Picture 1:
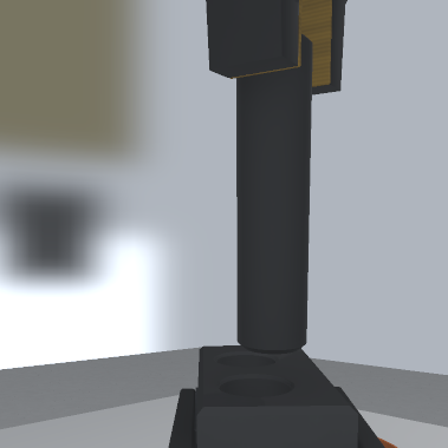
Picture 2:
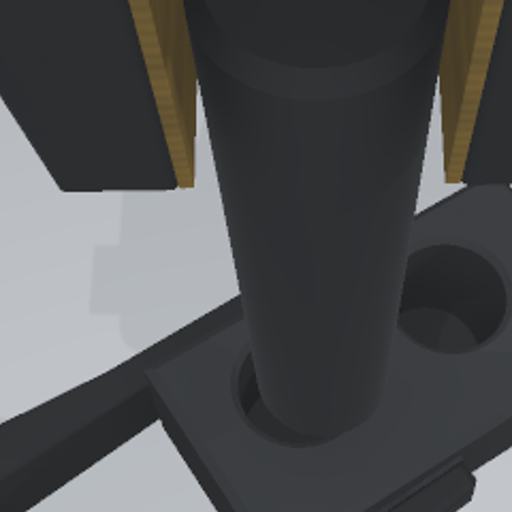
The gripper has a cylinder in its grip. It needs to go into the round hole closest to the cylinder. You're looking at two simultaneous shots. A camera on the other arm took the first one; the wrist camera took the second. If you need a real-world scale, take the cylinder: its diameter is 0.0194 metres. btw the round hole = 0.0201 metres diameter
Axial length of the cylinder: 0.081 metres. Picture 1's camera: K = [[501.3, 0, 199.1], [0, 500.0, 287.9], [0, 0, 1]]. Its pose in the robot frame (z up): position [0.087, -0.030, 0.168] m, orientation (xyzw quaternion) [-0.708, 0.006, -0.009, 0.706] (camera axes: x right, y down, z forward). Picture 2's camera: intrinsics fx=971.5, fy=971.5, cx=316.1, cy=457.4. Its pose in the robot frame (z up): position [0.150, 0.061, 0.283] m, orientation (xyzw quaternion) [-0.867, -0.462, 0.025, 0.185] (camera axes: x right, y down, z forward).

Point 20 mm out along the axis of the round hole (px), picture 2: [301, 329]
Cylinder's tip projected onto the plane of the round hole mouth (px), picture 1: [271, 383]
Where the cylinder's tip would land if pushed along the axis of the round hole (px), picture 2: [319, 403]
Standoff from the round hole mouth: 11.0 mm
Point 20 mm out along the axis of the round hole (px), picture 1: [254, 314]
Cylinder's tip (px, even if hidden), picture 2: [322, 377]
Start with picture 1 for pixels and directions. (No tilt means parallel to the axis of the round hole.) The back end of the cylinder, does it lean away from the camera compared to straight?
No
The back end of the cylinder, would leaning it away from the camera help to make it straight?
Yes
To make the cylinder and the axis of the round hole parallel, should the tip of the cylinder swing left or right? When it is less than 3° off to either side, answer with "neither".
neither
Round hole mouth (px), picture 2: [299, 383]
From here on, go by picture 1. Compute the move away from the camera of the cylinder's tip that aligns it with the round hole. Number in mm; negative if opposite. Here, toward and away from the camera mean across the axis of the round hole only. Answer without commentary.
-1.4
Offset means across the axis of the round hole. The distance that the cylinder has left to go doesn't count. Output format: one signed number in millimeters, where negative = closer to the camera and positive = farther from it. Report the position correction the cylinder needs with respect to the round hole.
-1.4
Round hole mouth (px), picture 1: [254, 384]
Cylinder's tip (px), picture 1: [271, 345]
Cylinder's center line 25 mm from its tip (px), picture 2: [321, 306]
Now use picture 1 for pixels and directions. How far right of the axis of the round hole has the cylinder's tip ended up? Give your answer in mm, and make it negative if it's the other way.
+4.7
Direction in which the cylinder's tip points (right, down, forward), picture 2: [0.01, 0.28, 0.96]
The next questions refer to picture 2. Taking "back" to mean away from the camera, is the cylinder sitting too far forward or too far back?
too far forward
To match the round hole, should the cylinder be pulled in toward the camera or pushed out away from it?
Pushed out
